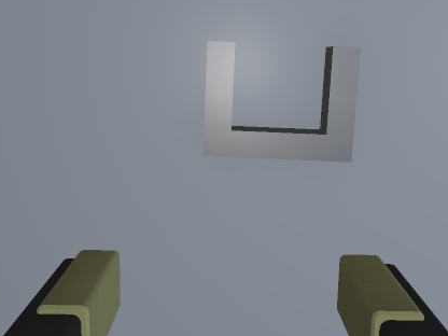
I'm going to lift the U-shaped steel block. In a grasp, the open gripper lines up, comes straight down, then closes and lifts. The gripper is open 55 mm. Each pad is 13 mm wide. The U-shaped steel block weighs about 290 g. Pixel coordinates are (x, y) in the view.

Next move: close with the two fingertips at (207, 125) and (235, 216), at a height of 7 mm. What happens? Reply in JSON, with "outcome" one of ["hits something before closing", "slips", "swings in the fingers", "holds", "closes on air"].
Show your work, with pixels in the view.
Way in: a finger hits the U-shaped steel block at (217, 123).
Answer: {"outcome": "hits something before closing"}
